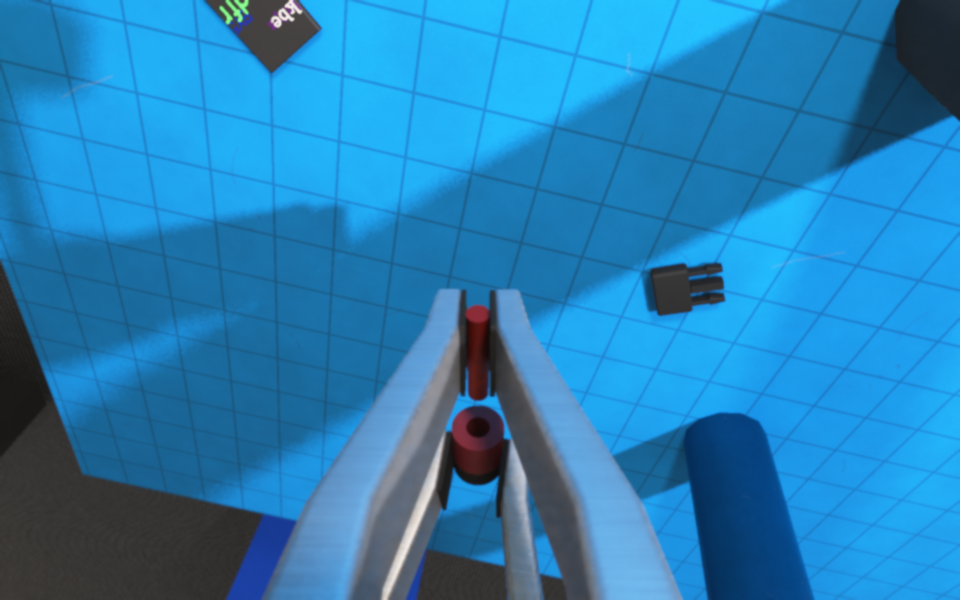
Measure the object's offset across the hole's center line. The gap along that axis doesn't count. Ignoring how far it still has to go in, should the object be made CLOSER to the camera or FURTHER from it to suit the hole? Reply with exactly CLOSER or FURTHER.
CLOSER
